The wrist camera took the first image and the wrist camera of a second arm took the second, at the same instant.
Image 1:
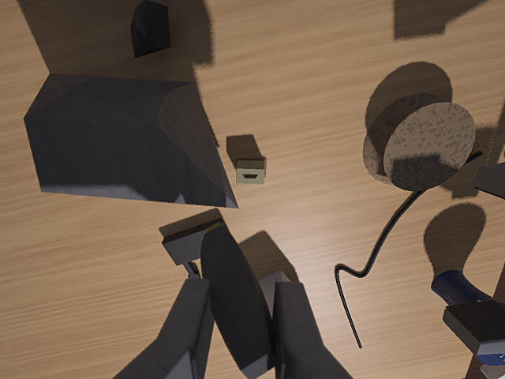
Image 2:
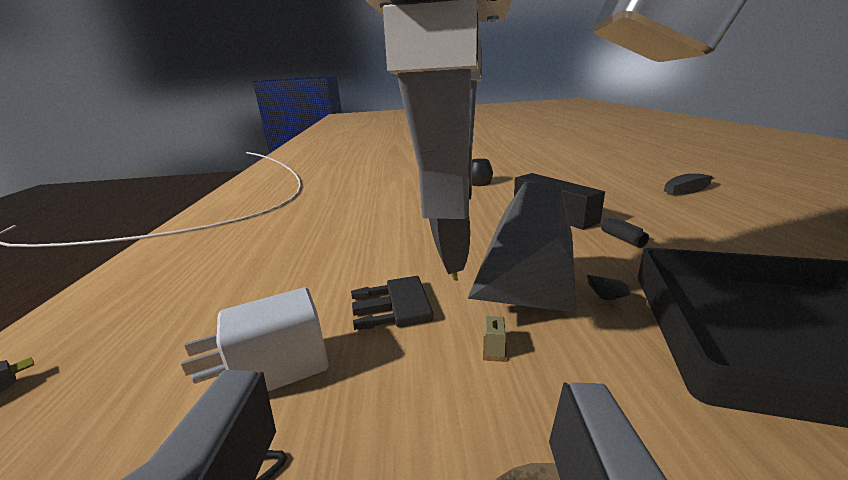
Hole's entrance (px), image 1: x=250, y=176
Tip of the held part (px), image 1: x=213, y=226
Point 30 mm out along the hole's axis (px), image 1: x=247, y=202
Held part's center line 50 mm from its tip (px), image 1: x=241, y=310
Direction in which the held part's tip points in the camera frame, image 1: [-0.33, -0.43, 0.84]
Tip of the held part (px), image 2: x=453, y=276
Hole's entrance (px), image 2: x=495, y=324
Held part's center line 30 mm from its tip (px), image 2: x=449, y=233
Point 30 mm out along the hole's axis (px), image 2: x=496, y=268
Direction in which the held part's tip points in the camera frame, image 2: [0.11, 0.76, 0.64]
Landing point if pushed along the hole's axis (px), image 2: x=454, y=303
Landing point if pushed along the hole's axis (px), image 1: x=218, y=210
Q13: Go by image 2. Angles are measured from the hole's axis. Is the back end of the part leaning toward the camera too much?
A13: Yes
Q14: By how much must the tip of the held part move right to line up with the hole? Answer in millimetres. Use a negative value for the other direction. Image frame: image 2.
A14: 21
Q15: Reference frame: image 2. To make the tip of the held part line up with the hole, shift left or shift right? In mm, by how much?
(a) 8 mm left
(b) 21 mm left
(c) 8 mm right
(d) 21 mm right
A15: d
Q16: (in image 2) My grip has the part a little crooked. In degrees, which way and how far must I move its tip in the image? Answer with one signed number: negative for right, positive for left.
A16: 2°
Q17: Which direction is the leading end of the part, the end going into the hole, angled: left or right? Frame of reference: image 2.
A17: right
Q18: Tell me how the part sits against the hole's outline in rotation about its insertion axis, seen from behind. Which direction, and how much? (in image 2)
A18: Counterclockwise, 23 degrees
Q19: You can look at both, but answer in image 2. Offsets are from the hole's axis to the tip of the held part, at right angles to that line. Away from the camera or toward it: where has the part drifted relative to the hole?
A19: Away from it
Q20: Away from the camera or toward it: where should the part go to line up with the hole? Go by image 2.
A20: Toward it
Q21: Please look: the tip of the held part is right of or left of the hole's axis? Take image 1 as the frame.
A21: Left
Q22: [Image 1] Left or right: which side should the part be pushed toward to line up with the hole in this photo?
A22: right
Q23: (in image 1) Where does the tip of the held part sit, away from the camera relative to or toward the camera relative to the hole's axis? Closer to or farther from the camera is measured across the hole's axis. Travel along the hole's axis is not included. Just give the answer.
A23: Away
